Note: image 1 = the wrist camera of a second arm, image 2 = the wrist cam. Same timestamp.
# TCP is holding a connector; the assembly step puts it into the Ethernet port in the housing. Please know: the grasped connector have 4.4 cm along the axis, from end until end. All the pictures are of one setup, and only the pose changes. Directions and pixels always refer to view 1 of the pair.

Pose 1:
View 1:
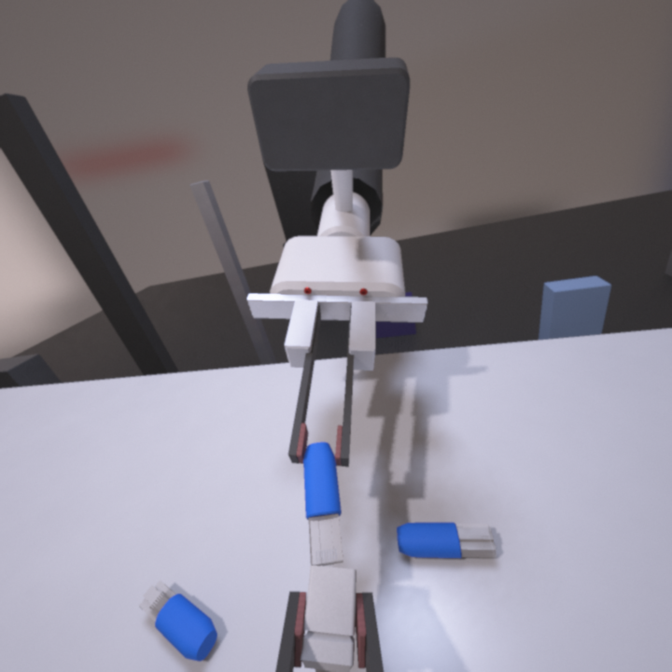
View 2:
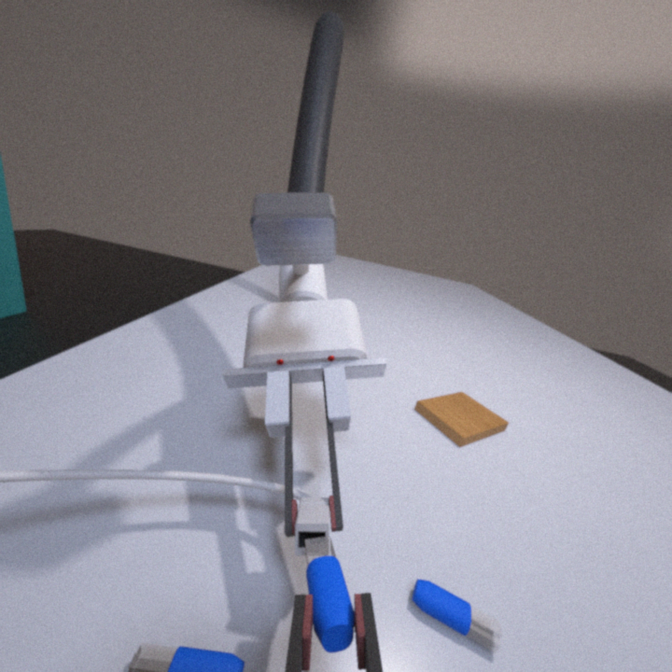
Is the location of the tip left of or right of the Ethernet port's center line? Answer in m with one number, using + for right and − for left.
-0.0026
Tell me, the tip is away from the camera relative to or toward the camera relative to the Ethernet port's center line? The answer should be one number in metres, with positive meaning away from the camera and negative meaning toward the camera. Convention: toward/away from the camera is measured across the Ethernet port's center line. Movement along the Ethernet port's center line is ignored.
0.0017

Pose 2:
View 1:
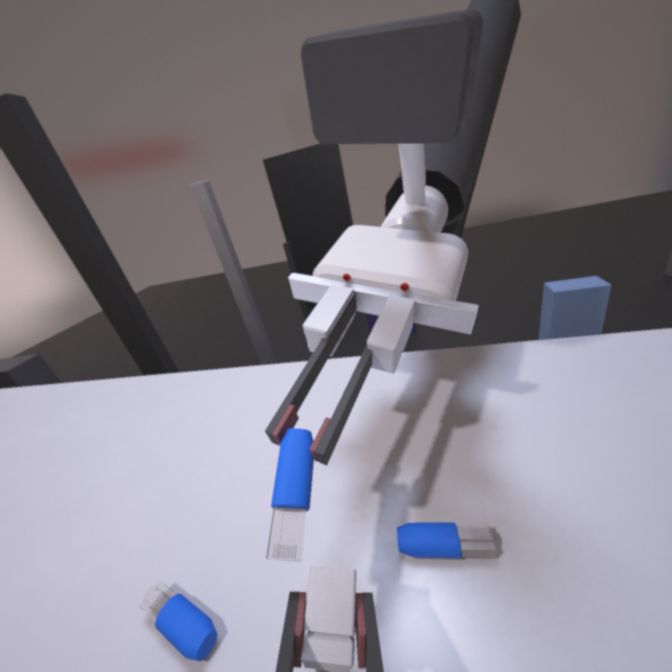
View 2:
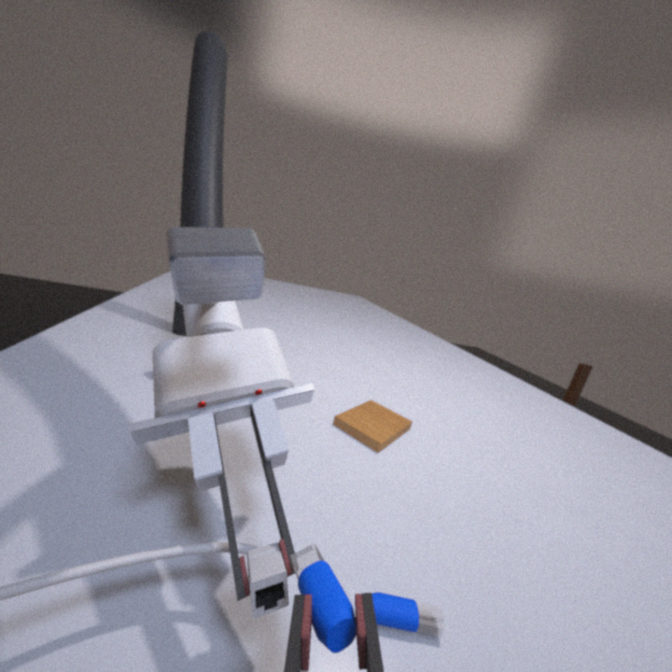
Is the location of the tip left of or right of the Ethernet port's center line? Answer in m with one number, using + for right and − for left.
-0.0175
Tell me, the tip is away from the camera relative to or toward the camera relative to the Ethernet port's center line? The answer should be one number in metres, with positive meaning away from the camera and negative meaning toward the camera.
-0.0094

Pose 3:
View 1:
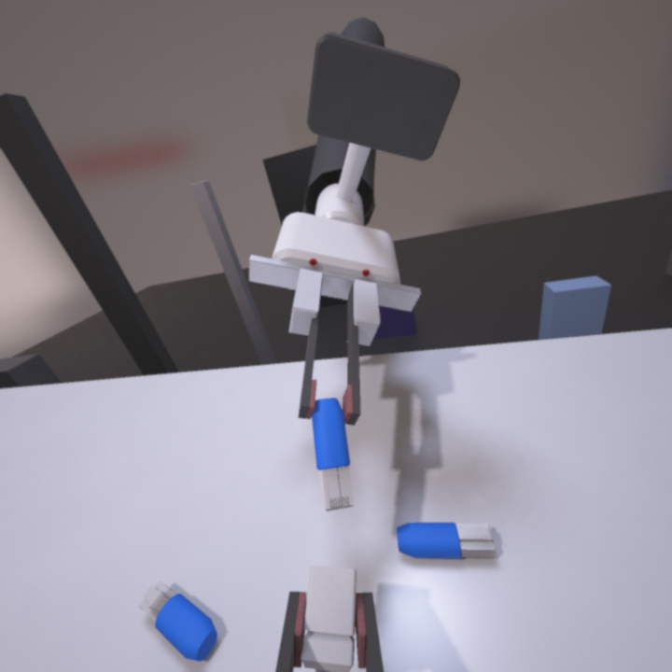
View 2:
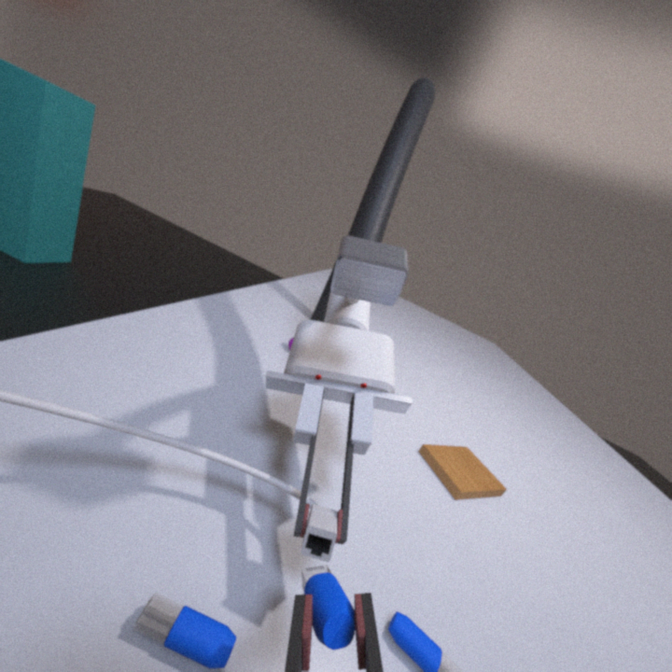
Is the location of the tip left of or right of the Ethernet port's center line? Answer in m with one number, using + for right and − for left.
0.0001
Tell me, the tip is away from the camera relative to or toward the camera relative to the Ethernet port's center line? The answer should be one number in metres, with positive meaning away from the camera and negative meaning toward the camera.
0.0018

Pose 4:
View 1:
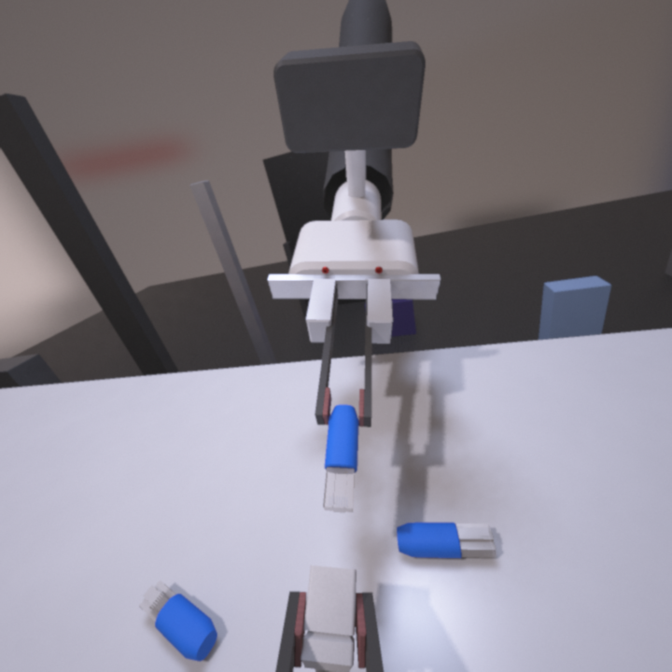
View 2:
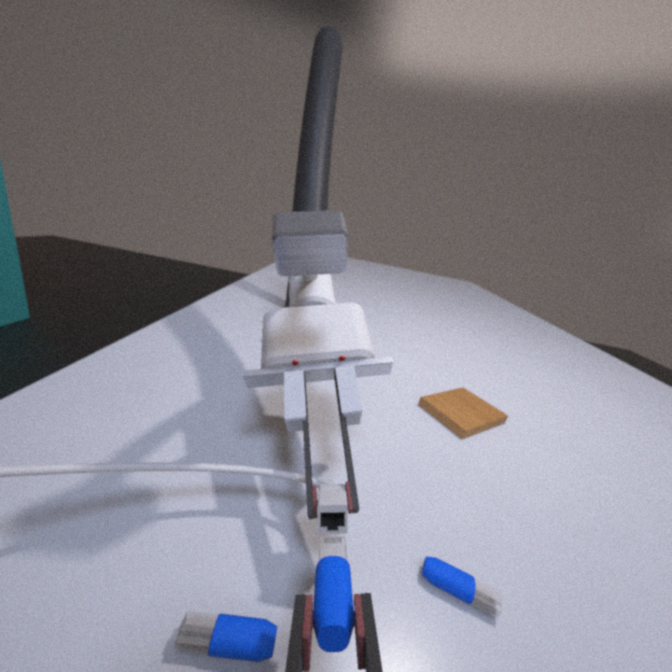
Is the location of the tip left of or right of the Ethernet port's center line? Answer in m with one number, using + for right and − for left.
0.0000
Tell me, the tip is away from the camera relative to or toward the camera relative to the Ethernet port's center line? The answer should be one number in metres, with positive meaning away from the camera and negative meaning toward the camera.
0.0000

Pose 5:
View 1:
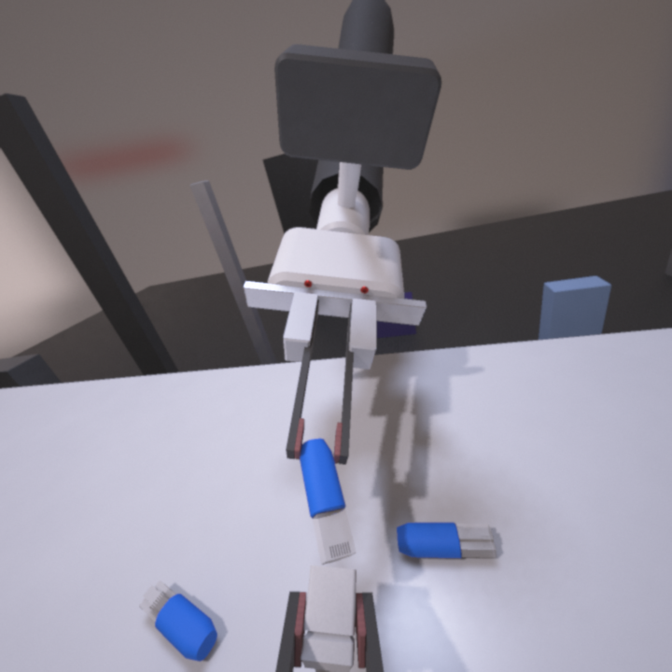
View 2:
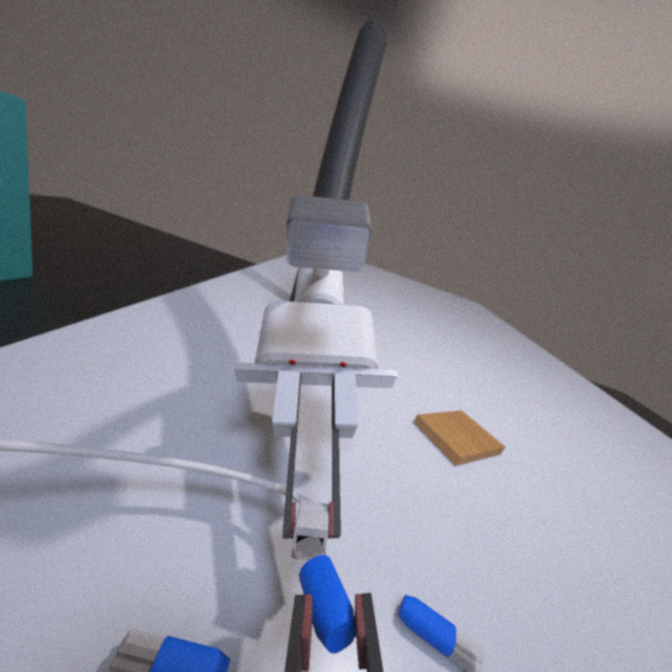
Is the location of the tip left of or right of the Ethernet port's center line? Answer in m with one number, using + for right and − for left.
0.0014
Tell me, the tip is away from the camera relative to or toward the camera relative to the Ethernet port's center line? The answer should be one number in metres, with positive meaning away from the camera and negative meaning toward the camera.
-0.0016

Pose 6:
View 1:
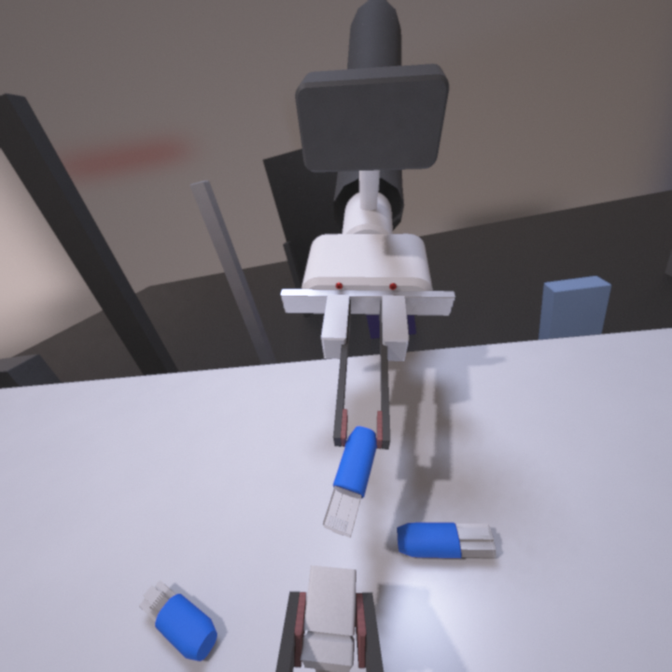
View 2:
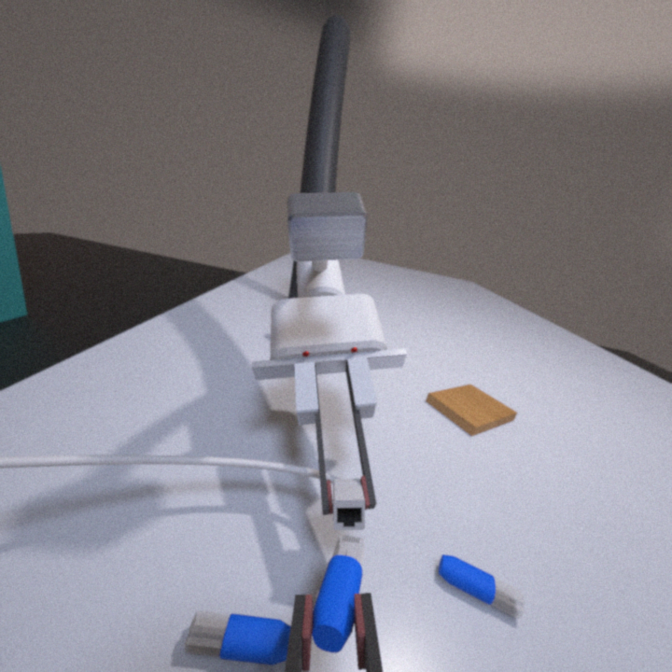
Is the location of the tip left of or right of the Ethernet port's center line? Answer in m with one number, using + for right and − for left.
-0.0001
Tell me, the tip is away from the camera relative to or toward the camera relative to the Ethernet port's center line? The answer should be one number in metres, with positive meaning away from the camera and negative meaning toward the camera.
0.0056
